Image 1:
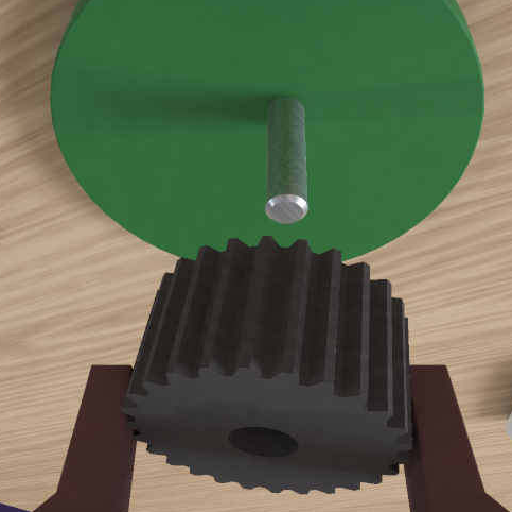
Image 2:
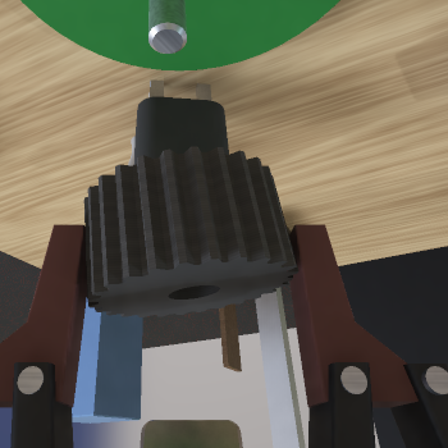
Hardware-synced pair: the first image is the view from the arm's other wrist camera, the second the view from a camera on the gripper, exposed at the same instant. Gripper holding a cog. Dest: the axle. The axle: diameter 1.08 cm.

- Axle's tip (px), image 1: (286, 212)
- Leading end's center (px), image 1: (279, 323)
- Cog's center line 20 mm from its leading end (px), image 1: (266, 420)
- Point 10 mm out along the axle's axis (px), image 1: (286, 244)
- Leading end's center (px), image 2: (179, 197)
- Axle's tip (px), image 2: (167, 41)
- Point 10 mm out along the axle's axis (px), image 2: (168, 67)
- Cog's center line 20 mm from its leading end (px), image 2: (191, 275)
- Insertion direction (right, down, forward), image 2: [-0.02, -0.84, 0.55]
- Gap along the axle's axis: 41 mm
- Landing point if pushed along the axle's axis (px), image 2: (176, 80)
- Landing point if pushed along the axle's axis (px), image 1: (279, 168)
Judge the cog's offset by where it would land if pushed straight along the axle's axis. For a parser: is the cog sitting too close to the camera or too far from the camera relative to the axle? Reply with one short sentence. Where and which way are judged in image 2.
It is too far from the camera.
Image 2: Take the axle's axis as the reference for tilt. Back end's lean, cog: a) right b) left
a
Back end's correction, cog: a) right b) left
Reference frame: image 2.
b
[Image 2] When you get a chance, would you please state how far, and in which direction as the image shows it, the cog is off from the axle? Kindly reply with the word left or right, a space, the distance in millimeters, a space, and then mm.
right 2 mm
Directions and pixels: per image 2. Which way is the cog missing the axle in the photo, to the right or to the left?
It's missing it to the right.
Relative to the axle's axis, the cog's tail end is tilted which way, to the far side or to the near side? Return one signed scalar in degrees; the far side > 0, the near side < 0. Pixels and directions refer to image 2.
4
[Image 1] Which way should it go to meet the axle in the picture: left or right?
Right
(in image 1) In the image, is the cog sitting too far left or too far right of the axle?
Left
